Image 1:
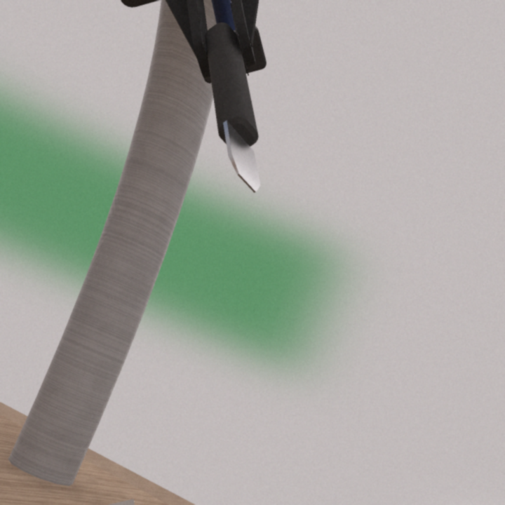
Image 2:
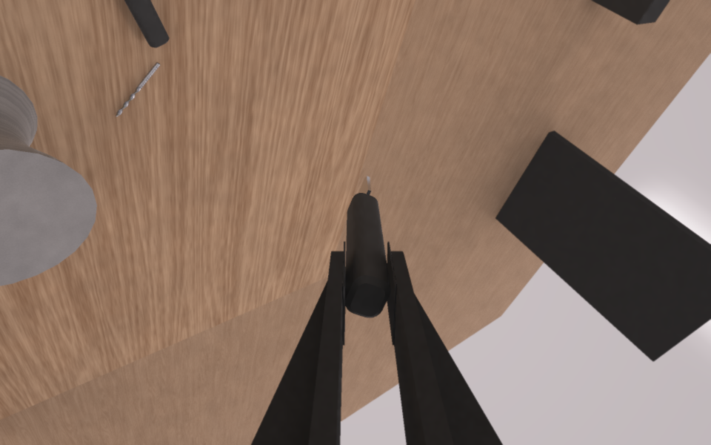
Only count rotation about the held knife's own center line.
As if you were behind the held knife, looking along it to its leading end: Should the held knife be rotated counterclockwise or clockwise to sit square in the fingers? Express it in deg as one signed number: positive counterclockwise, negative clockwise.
21.2
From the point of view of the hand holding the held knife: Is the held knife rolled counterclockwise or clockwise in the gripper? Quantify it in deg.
Clockwise, 21.2°
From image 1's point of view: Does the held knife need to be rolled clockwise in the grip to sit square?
Yes
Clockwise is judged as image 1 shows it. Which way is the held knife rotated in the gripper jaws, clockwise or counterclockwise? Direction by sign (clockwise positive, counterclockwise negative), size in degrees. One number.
-21.2
